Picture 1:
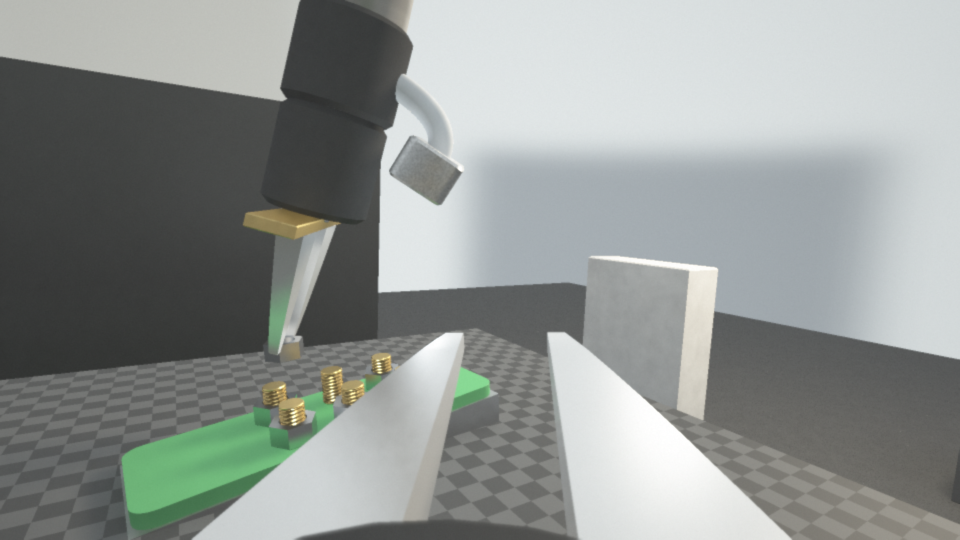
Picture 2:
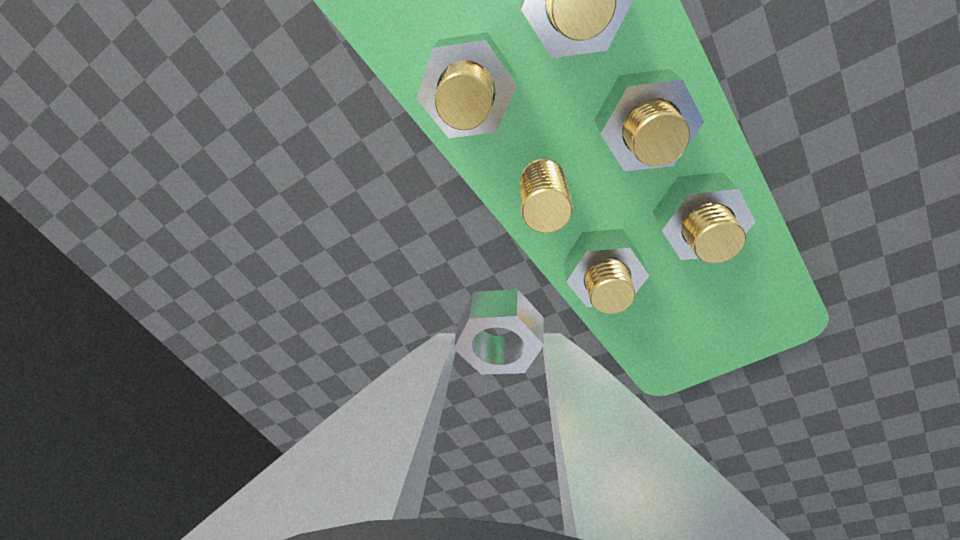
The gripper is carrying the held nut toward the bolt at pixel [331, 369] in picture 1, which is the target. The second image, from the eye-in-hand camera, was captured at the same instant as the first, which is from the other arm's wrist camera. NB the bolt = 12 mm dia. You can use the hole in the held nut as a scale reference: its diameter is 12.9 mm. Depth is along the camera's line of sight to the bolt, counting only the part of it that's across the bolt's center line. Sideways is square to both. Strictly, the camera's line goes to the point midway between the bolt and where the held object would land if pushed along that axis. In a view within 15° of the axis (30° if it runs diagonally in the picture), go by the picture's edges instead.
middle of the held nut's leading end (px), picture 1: [285, 357]
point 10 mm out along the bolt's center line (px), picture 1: [329, 352]
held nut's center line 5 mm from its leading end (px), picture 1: [284, 349]
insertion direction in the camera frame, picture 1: [0.04, 0.98, 0.17]
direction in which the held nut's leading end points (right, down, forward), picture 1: [0.05, 0.99, 0.14]
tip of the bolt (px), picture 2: [546, 212]
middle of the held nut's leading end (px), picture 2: [500, 318]
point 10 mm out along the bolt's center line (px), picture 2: [549, 234]
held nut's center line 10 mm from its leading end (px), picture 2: [498, 346]
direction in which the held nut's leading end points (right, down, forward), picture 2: [0.10, -0.59, 0.80]
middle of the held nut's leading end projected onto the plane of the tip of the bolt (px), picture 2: [500, 306]
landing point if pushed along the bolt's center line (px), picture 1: [286, 365]
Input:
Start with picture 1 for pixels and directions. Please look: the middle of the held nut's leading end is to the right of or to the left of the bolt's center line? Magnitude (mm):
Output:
24 mm left
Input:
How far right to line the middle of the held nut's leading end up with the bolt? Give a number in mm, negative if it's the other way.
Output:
24
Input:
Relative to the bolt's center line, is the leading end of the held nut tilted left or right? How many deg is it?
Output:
0°
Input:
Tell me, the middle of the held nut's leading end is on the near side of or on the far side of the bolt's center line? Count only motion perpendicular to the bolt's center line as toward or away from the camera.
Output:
far side
